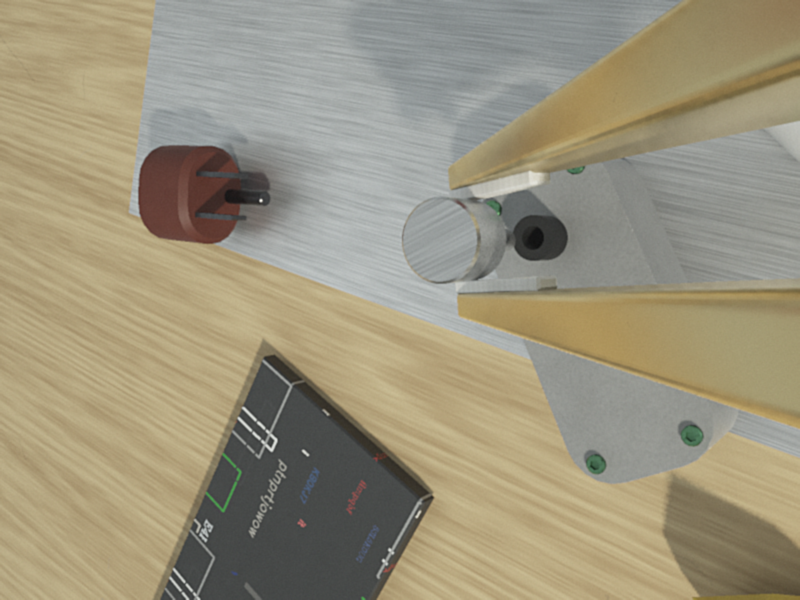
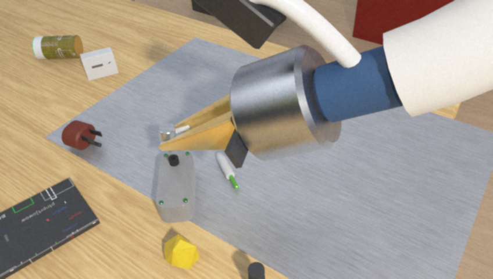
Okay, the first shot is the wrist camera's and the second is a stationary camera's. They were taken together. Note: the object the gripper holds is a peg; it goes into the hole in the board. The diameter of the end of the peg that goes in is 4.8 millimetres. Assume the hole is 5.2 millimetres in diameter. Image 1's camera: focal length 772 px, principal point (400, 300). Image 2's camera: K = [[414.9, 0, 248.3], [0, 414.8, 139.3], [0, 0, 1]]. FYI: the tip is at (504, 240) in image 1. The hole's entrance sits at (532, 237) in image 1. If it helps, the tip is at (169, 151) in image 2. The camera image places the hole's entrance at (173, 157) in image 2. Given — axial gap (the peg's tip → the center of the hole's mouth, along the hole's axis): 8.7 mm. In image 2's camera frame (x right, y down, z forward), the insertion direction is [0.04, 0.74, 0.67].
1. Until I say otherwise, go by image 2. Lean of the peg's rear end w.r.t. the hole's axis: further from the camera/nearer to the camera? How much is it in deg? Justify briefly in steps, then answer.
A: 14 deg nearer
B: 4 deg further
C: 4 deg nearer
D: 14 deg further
If it were straight, the peg would be seen about 48° from end-on
It's seen about 44° from end-on
Its rear end leans 48 - 44 = 4° nearer to the camera, so its tip points further from the camera
=> C
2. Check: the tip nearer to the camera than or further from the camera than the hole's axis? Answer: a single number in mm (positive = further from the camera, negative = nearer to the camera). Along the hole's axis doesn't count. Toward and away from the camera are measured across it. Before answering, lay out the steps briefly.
Image 2: tip at (169, 151), hole at (173, 157)
Image 1: tip at (504, 240), hole at (532, 237)
Let g be the gap along the axis, d the offset away from image 2's camera, and s the offset to the right in image 2
s ≈ -2.2 mm
In image 2 it looks 7.0 mm out along the axis: 0.73 g + 0.68 d = 7.0
In image 1 it looks 0.6 mm across the axis (down is positive): -0.79 d - 0.61 s = 0.6
Solving: g = 8.7 mm, d = 0.9 mm
=> 0.9
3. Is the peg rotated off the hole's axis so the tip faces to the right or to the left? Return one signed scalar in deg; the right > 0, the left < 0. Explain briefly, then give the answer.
Tip at (169, 151)
30 mm back along its center line: (167, 128)
If it were straight, that would be at (163, 127)
The difference has a component of 2.8 px to the right
At about 1.1 px/mm, that's 2.8 / 1.1 = 2.5 mm
Its rear end leans asin(2.5 / 30) = 5° that way, so its tip points to the left
=> -5
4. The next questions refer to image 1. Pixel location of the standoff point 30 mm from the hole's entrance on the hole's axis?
(462, 237)
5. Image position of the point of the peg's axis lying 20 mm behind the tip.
(465, 240)
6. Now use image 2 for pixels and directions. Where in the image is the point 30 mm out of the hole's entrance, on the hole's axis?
(168, 135)
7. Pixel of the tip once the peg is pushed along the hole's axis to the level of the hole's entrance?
(170, 157)
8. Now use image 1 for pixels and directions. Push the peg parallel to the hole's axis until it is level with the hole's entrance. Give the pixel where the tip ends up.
(523, 240)
